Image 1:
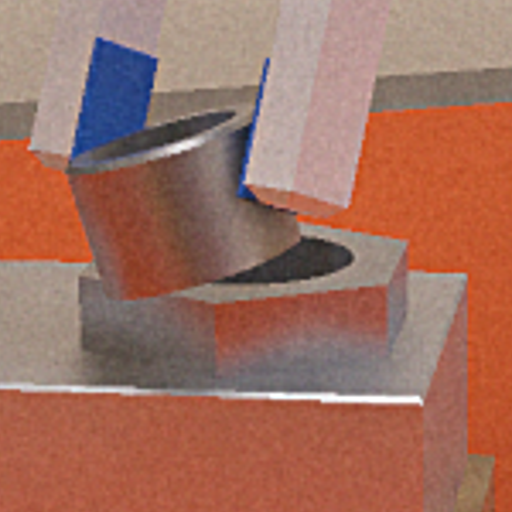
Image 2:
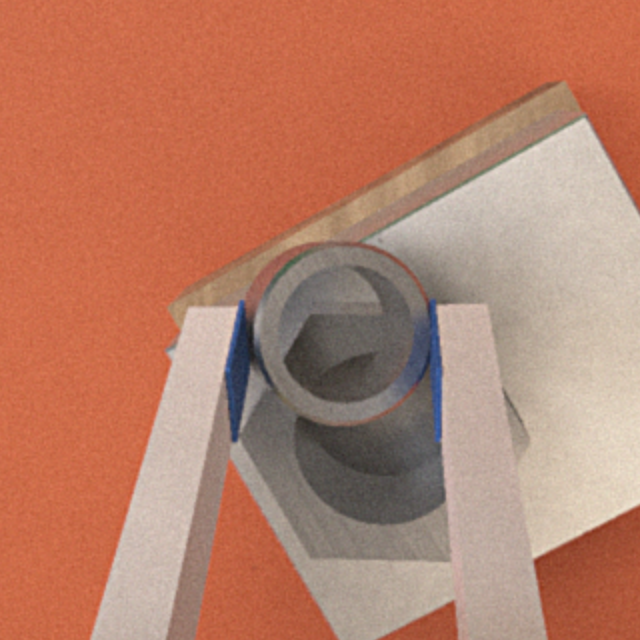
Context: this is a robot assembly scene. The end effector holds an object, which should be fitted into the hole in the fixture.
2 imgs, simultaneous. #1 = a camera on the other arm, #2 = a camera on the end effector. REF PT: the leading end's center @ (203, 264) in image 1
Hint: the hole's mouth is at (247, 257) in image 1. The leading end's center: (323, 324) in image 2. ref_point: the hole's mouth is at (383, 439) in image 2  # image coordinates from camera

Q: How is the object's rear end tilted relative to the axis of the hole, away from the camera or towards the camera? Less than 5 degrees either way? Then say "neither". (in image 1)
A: neither
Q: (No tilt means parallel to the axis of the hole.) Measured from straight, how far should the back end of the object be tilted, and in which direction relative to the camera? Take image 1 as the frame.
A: 3°, toward the camera
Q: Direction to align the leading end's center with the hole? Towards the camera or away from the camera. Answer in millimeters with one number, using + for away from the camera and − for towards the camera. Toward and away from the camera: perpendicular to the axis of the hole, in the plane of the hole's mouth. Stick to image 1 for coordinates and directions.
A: 21.5
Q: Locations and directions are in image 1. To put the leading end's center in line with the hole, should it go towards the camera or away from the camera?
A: Away
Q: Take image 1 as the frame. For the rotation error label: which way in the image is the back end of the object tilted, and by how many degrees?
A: Left, 16°
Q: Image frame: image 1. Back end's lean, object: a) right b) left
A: b
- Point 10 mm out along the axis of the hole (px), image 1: (246, 186)
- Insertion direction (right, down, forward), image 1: [0.00, 0.96, 0.28]
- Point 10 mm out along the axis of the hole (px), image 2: (383, 460)
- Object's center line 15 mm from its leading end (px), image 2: (343, 332)
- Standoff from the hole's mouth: 4.7 mm
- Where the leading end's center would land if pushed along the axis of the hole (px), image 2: (324, 318)
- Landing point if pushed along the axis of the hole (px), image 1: (204, 299)
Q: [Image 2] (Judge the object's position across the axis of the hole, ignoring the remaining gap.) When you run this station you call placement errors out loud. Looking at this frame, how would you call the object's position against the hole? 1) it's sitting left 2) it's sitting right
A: 1
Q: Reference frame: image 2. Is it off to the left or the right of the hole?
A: left
